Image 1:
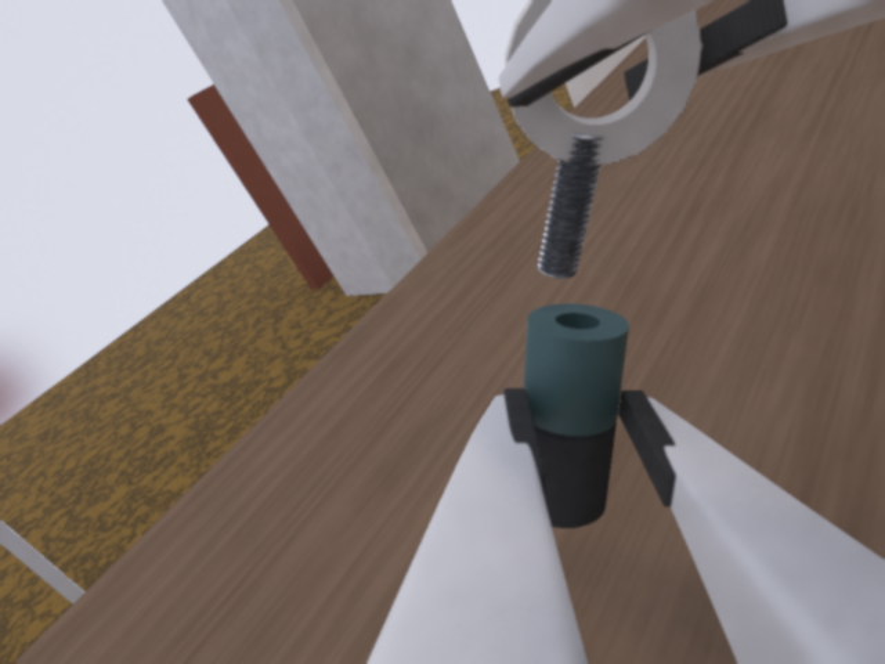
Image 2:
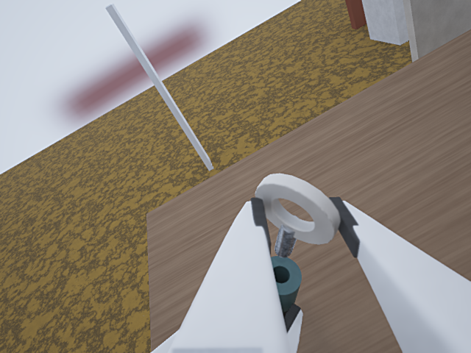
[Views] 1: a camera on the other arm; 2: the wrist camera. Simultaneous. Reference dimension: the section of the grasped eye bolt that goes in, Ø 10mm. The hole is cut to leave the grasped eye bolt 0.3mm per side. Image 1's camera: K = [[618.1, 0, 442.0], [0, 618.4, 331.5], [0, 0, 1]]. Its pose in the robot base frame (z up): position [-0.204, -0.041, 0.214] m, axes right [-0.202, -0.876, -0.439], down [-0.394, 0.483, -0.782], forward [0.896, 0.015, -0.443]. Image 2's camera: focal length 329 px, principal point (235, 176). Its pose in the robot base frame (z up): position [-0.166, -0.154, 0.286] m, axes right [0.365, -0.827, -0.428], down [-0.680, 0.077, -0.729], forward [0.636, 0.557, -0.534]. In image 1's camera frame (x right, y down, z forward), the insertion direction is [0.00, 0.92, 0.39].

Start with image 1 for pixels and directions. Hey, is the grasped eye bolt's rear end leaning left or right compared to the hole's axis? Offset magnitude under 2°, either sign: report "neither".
Right
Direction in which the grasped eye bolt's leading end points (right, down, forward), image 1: [-0.10, 0.85, 0.52]
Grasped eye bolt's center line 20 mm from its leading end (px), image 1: (573, 192)
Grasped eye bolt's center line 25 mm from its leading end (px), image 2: (289, 231)
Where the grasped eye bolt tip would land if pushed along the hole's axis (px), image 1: (553, 307)
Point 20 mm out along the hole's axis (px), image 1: (585, 238)
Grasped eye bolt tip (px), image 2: (283, 249)
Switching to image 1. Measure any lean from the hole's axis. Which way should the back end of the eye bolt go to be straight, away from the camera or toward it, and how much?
Away from the camera, 7 degrees.
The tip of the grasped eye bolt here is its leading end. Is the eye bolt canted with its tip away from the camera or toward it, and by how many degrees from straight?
Tip away from the camera, 7°
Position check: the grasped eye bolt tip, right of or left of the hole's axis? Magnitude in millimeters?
6.0 mm left
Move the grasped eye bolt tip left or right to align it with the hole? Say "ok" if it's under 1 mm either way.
Right
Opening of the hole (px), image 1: (577, 320)
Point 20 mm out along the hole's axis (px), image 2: (284, 255)
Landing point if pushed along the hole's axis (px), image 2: (281, 258)
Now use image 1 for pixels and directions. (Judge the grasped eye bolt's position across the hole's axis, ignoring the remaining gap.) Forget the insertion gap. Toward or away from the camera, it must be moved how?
Toward the camera
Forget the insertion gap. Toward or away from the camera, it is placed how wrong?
Too far away from the camera
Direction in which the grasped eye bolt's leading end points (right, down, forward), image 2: [0.00, 0.56, 0.83]
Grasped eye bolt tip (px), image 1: (556, 270)
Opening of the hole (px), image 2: (280, 274)
